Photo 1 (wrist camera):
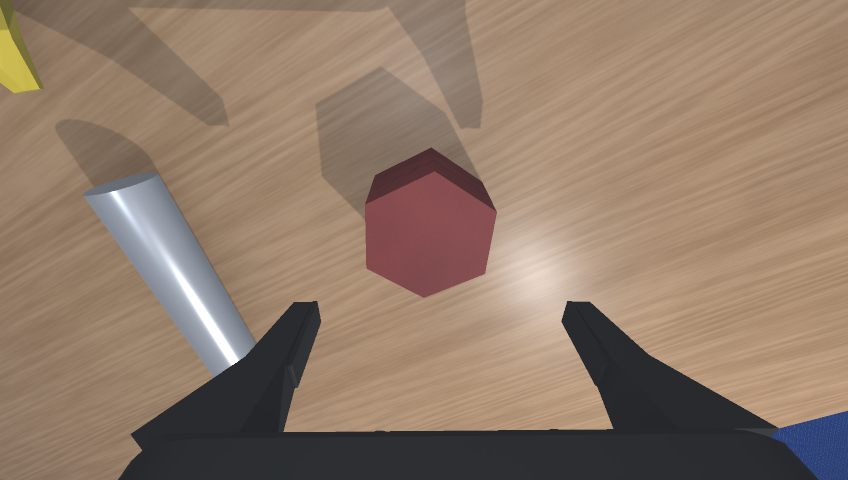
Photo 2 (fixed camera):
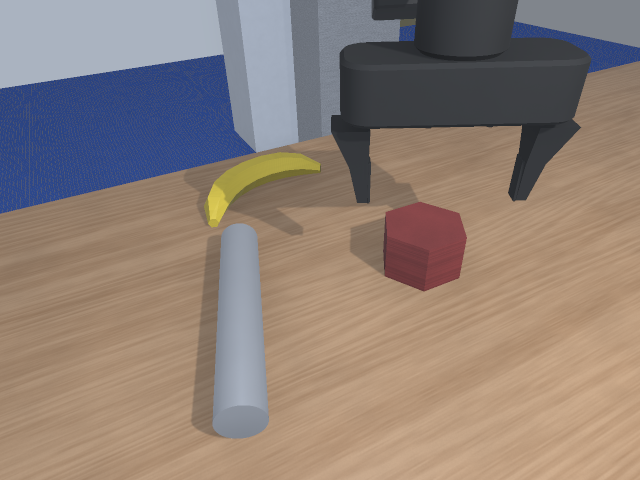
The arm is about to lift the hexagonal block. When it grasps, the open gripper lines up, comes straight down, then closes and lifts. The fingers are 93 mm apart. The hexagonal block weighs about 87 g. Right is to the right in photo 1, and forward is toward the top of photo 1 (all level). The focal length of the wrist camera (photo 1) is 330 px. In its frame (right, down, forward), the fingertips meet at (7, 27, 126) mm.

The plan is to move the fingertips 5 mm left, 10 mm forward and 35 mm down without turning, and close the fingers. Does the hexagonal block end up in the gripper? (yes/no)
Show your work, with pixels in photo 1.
Open fingertips: (325, 241) and (528, 241)
Their height above the table: 31 mm
Way in: clear.
The fingers overlap it by 6 mm from their tips.
Width at the pads: 55 mm
Once gripped, the pads press on it head-on.
Weight: about 87 g
Center of mass: (427, 222), 3 mm horizontally from the middle of where it's gripped
The pads can hold that.
Answer: yes
